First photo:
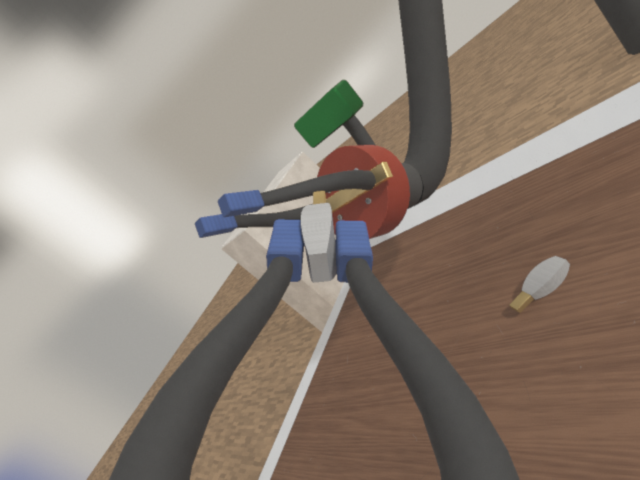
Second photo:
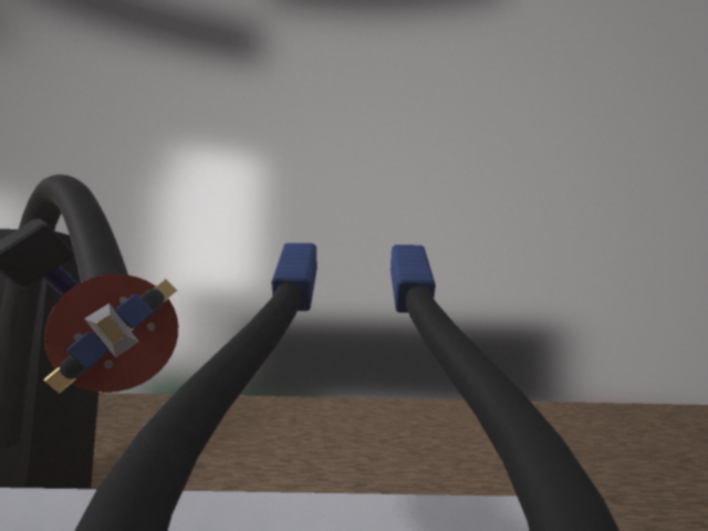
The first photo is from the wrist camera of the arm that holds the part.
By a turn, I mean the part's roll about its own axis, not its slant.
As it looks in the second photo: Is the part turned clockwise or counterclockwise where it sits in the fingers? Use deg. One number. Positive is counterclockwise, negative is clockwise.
-8.2
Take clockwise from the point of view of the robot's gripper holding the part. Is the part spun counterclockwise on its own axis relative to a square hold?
yes
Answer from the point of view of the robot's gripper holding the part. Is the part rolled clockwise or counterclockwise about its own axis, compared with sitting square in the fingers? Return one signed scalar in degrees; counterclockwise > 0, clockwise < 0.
8.2
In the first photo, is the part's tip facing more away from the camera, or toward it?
away
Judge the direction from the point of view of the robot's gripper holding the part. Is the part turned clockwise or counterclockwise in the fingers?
counterclockwise
